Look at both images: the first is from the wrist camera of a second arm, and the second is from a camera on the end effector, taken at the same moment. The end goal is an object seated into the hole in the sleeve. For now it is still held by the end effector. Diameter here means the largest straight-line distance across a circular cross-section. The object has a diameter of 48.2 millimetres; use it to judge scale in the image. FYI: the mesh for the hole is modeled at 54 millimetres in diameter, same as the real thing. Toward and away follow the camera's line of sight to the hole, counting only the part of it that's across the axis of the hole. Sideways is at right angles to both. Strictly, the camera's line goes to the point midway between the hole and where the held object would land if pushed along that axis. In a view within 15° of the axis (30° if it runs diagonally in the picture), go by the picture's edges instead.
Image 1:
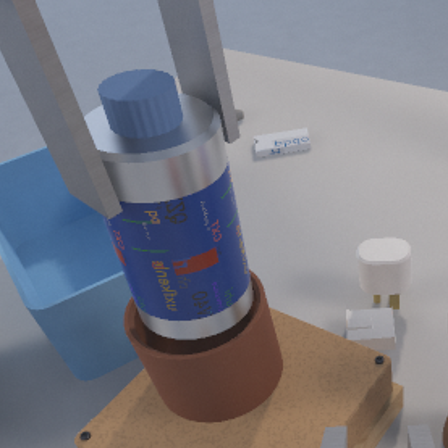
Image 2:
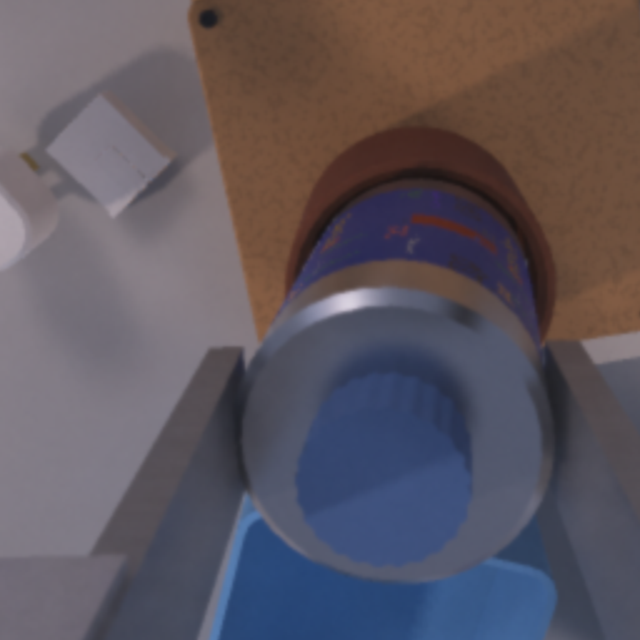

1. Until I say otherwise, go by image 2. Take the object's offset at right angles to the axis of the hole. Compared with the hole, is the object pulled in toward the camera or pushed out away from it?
Pulled in

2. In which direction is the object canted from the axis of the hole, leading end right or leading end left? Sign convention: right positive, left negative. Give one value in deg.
+5
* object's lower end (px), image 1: x=197, y=303
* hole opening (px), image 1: x=194, y=305
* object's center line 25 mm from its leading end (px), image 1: x=184, y=256
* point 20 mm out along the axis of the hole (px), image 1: x=180, y=270
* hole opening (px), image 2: x=420, y=293
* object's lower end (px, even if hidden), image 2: x=420, y=283
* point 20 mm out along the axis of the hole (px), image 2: x=423, y=323
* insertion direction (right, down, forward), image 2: [0.00, -0.29, 0.96]
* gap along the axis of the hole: 2.6 mm
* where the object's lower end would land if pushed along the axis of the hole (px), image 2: x=419, y=279
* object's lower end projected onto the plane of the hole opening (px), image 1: x=199, y=308

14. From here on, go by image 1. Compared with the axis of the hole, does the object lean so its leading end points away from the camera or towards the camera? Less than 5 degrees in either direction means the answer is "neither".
neither

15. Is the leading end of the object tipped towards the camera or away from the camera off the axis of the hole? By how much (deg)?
2 degrees towards
